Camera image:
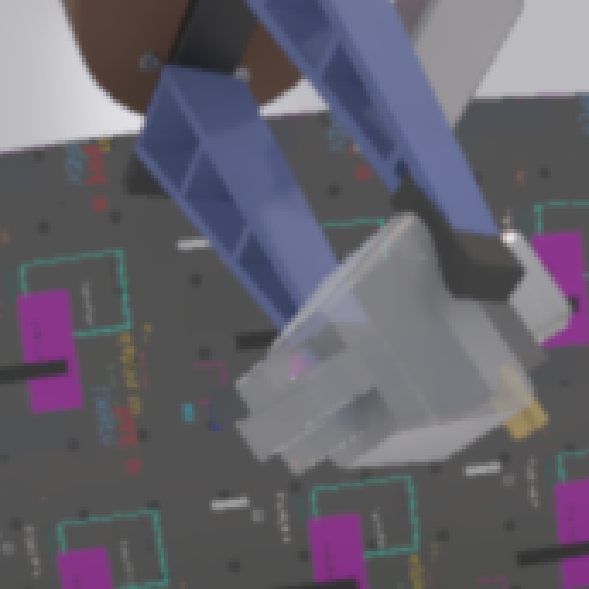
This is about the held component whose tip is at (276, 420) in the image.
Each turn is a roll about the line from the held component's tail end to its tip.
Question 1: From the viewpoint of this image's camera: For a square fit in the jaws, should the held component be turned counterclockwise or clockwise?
counterclockwise
